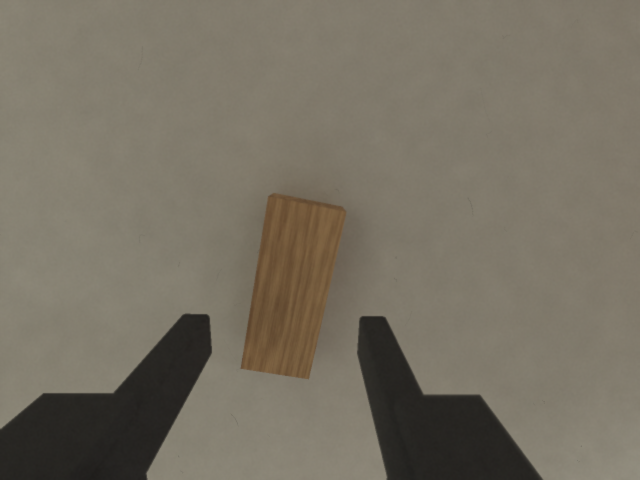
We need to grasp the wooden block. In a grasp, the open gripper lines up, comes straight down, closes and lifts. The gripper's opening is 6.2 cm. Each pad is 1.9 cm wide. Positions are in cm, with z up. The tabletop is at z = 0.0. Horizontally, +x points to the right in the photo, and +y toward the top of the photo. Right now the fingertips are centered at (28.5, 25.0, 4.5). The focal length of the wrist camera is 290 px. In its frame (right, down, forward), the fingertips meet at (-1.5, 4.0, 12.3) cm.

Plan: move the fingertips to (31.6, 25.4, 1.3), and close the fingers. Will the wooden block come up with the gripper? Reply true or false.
false

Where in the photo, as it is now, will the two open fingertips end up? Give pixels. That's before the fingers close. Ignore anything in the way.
(289, 292) and (405, 293)

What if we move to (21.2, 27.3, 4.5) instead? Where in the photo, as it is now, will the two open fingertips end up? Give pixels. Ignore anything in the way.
(18, 283) and (177, 286)

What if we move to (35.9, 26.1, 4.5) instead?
(386, 305) and (530, 307)

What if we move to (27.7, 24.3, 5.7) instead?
(182, 365) and (341, 366)

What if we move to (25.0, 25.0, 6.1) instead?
(101, 359) and (271, 360)

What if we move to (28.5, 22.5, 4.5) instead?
(216, 383) and (356, 384)

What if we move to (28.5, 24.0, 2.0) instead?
(230, 323) and (349, 325)

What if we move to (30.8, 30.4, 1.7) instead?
(268, 197) and (398, 200)

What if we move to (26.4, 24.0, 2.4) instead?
(184, 328) and (309, 329)
